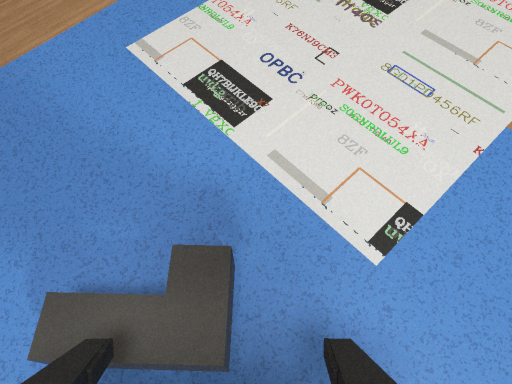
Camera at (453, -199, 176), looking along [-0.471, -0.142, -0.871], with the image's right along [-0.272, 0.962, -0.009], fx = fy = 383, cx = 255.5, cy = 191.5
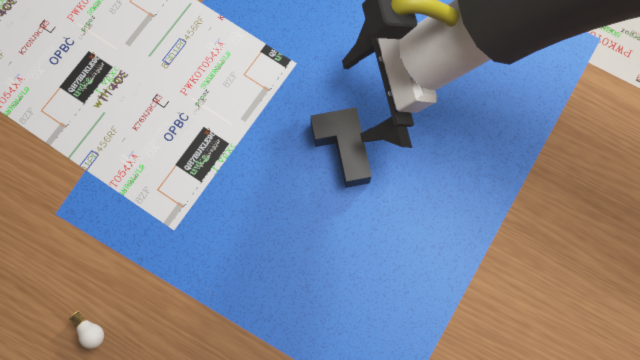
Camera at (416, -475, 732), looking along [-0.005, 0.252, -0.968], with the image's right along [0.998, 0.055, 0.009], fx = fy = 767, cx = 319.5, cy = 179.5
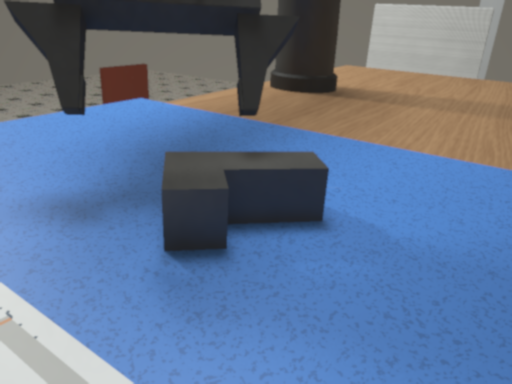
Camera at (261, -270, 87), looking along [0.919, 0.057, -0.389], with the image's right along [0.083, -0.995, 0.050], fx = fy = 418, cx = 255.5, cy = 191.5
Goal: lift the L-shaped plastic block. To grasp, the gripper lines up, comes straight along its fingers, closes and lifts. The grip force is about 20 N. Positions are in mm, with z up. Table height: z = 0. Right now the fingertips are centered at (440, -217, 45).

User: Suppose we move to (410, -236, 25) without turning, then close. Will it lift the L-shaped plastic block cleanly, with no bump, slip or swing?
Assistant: Yes

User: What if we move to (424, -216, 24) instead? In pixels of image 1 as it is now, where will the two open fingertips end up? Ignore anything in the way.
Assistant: (153, 312) and (325, 311)

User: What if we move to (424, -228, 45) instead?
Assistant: (105, 288) and (300, 287)
